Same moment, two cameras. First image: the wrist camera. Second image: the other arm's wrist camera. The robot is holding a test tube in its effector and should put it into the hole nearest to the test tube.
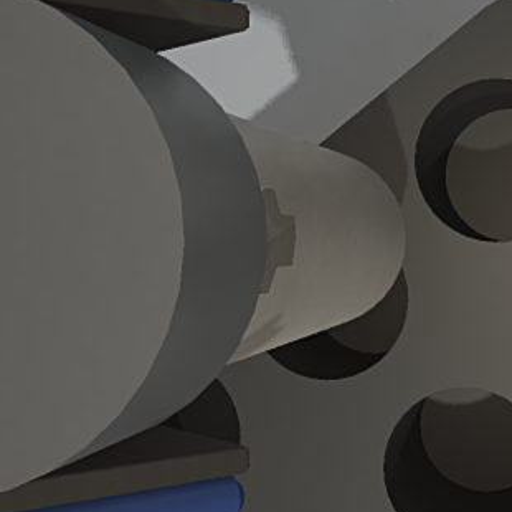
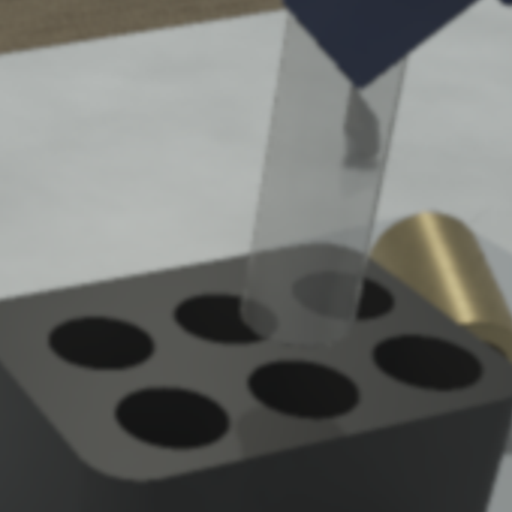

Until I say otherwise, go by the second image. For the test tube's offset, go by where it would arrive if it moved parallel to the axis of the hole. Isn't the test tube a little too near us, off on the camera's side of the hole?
Yes

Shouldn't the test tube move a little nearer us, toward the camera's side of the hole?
No

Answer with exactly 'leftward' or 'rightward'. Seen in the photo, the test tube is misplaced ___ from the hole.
leftward

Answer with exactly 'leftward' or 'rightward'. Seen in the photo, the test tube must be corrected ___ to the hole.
rightward

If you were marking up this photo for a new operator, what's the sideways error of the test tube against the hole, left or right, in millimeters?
Left, 3.7 mm
